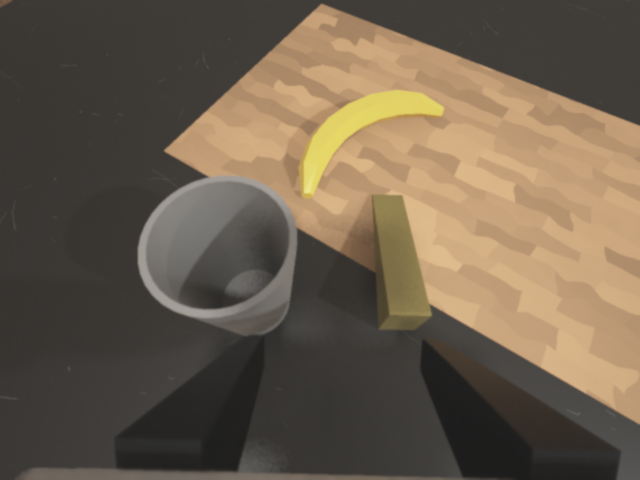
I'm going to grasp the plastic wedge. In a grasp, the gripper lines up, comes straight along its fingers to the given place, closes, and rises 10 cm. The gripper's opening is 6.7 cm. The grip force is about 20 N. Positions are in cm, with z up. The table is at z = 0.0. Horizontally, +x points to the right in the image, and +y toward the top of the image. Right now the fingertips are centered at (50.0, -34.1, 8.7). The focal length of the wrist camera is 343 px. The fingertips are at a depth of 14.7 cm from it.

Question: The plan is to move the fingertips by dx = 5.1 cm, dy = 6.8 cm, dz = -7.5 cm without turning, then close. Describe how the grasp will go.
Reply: It's held firmly, and lifts cleanly.
